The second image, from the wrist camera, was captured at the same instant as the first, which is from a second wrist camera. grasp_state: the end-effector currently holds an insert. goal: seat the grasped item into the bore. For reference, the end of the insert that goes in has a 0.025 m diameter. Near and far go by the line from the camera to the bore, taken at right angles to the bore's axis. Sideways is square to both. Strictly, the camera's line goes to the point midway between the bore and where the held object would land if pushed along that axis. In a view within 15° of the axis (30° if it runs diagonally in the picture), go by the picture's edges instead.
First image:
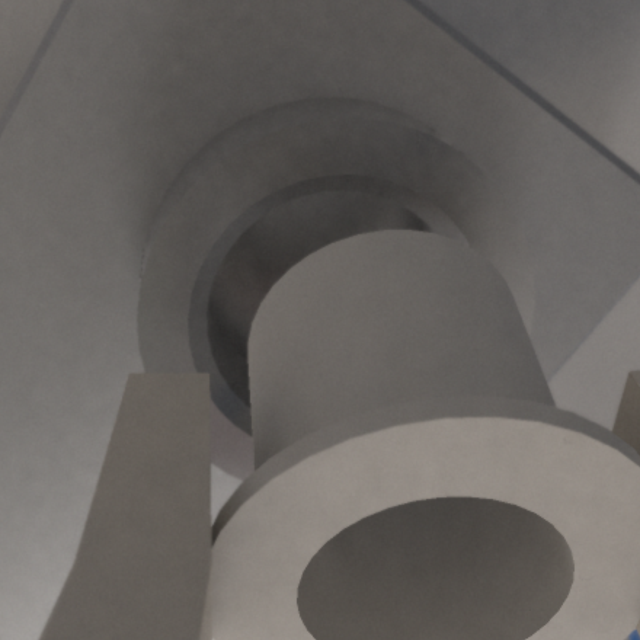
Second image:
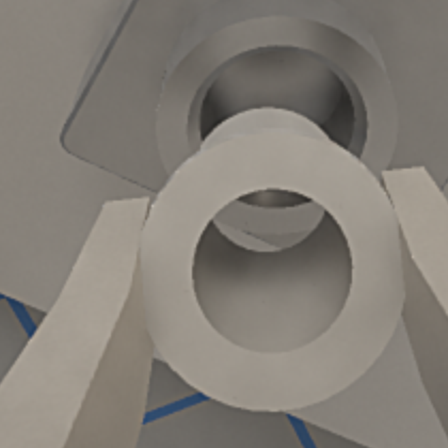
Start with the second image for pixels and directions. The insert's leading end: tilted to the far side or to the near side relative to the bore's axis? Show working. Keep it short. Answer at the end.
If it were straight, the insert would be seen about 35° from end-on
It's seen about 19° from end-on
Its rear end leans 35 - 19 = 16° to the near side, so its leading end points to the far side
So: far side

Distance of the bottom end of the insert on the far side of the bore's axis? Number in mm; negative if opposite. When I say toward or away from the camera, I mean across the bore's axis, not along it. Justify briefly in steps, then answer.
The second image: leading end at [267, 187], bore at [277, 128]
The first image: leading end at [381, 347], bore at [336, 325]
Let g be the gap along the axis, d the offset away from the second image's camera, and s the offset to the right in the second image
s ≈ -2.2 mm
In the second image it looks 8.7 mm out along the axis: 0.52 g + 0.85 d + 0.01 s = 8.7
In the first image it looks 3.5 mm out along the axis: 0.38 g - 0.84 d - 0.4 s = 3.5
Solving: g = 12.6 mm, d = 2.6 mm
So: 2.6
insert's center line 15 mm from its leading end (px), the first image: [405, 459]
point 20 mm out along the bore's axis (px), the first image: [368, 406]
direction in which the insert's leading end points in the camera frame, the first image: [-0.02, -0.70, 0.72]
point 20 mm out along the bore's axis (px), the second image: [282, 202]
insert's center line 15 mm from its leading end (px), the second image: [269, 225]
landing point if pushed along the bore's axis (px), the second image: [265, 142]
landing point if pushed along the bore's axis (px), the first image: [360, 303]
